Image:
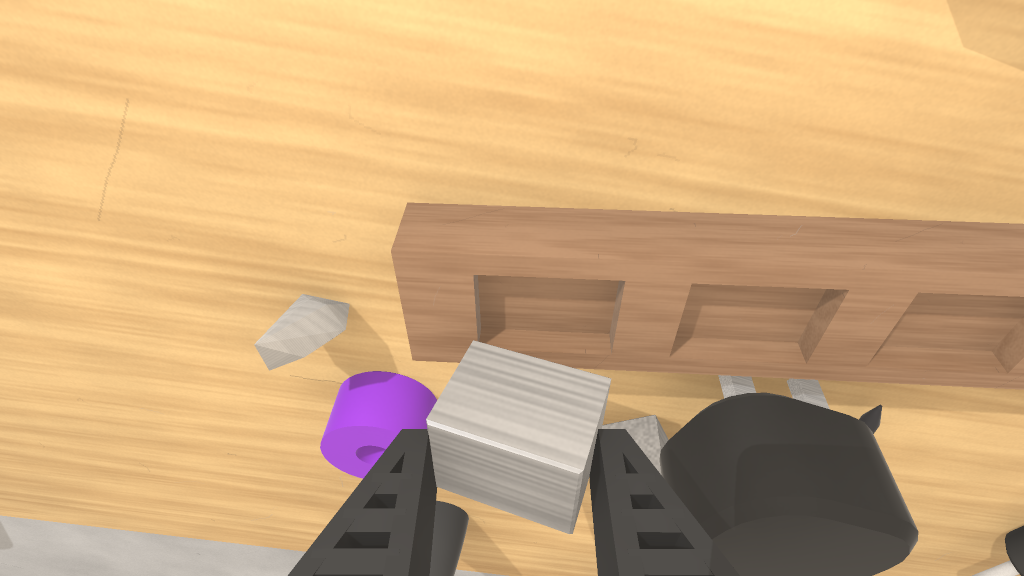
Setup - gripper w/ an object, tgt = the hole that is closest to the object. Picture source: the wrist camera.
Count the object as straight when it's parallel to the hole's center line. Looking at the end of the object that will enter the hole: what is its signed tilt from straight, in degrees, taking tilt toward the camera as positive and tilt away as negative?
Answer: -5°
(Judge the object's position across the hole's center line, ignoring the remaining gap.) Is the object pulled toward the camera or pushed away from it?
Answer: pushed
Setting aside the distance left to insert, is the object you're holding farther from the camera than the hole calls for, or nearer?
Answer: Farther
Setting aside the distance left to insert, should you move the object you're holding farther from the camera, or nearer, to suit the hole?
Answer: Nearer
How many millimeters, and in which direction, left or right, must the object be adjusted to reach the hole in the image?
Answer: 1.2 mm, right
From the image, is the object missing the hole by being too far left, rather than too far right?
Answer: Yes
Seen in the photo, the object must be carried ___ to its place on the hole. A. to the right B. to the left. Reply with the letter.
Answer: A
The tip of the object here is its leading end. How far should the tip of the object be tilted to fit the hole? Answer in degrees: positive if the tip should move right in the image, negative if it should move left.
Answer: -17°
